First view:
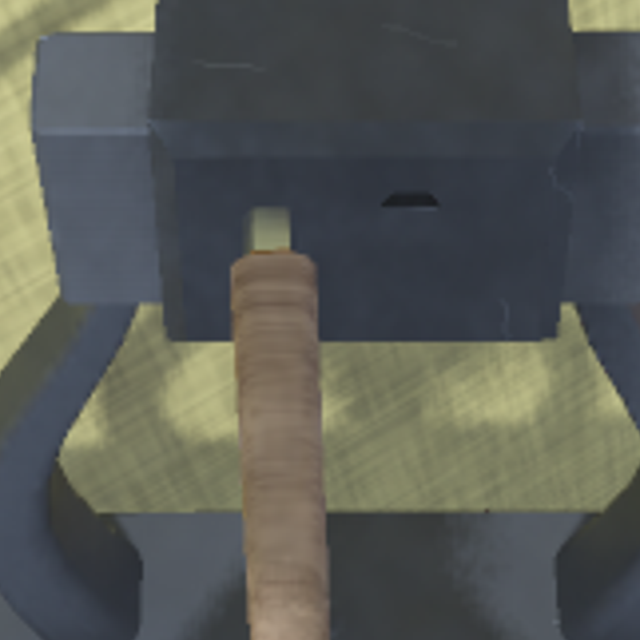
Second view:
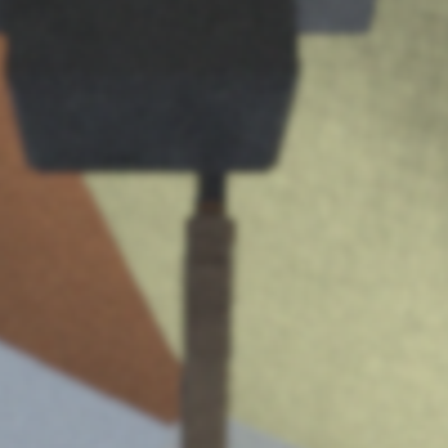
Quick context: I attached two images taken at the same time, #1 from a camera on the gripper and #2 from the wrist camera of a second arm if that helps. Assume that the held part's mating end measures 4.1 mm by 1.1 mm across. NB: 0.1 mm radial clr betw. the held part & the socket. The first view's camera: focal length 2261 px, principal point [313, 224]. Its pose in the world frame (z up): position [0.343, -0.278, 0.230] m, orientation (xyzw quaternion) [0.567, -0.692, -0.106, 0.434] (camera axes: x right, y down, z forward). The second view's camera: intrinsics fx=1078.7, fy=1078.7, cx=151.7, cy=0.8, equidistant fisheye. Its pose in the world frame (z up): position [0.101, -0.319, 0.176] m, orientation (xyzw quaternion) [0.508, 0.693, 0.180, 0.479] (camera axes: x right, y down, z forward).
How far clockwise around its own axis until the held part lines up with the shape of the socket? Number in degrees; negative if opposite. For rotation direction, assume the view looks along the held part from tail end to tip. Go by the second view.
-1
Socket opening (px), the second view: [123, 160]
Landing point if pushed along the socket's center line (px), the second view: [210, 162]
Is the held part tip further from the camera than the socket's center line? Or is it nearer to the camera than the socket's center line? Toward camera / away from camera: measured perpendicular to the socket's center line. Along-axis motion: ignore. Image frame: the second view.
Further
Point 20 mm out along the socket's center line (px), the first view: [418, 409]
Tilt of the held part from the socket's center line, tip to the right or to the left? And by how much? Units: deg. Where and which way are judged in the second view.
Right, 3°
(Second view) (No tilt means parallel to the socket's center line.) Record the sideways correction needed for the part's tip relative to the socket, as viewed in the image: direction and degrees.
Left, 3°
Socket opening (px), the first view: [410, 201]
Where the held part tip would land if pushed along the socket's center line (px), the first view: [270, 196]
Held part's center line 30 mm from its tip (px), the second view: [204, 418]
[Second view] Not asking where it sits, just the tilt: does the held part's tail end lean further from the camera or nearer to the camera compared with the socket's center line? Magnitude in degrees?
Nearer, 2°
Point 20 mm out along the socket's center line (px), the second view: [121, 320]
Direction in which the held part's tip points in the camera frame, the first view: [-0.05, -0.75, 0.66]
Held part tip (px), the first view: [270, 211]
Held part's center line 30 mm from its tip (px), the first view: [286, 551]
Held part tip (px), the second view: [211, 174]
